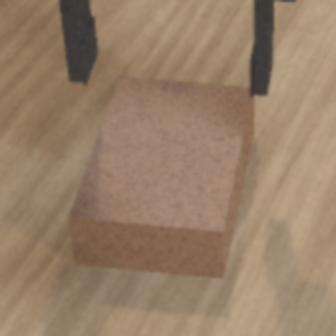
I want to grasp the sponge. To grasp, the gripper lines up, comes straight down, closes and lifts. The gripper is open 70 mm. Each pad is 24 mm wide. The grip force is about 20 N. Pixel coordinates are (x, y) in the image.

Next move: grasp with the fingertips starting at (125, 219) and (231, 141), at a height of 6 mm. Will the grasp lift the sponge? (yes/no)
no
